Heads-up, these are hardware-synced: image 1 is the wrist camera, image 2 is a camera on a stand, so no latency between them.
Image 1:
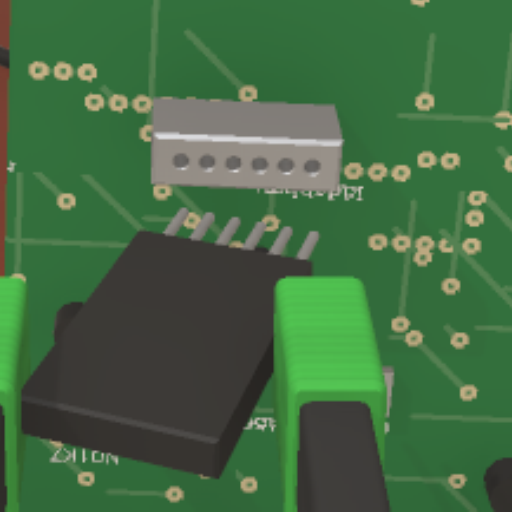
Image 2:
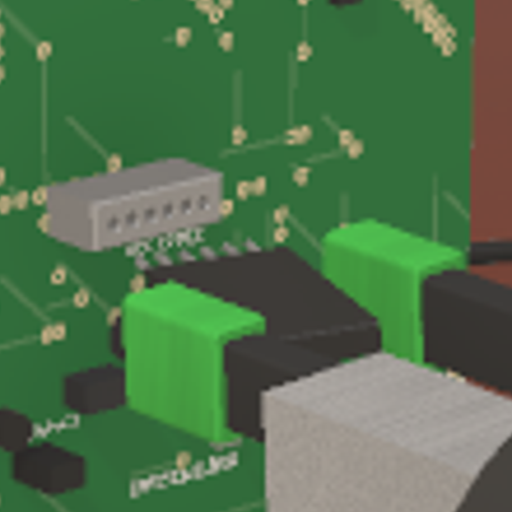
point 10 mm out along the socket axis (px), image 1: (252, 217)
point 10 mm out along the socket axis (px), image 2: (218, 234)
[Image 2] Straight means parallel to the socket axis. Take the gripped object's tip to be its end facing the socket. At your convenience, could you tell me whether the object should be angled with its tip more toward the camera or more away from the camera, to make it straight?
Toward
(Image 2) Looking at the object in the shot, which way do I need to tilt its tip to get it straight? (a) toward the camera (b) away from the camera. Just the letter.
a
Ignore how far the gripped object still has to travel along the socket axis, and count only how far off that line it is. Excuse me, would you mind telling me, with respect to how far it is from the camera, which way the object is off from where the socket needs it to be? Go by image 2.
Too far from the camera
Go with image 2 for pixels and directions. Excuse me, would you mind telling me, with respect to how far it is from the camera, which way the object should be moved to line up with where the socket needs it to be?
Nearer the camera
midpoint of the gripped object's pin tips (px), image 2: (193, 252)
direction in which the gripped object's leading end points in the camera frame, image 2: [-0.37, -0.34, 0.86]
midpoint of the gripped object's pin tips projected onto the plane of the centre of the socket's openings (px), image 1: (245, 193)
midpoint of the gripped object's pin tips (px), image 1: (248, 223)
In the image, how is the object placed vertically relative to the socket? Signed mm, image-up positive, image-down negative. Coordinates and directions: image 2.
-2.8 mm
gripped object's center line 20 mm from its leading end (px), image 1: (178, 335)
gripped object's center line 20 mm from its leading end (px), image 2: (257, 307)
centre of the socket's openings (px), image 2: (159, 213)
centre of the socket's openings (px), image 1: (246, 164)
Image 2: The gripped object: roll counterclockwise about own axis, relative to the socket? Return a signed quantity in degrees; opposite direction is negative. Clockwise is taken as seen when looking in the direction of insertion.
+3
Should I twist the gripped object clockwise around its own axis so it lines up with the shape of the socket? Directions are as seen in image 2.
yes
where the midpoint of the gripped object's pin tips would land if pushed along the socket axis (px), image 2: (160, 240)
